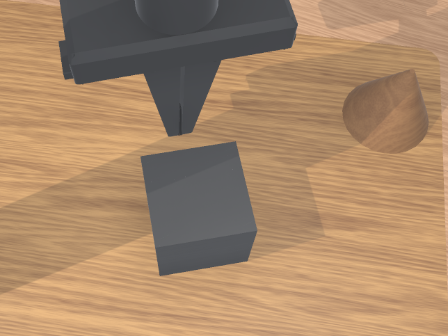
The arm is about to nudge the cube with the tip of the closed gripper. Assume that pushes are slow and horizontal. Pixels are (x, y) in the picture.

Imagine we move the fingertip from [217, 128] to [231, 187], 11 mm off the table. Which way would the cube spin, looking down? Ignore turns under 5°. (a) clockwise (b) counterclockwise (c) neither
a
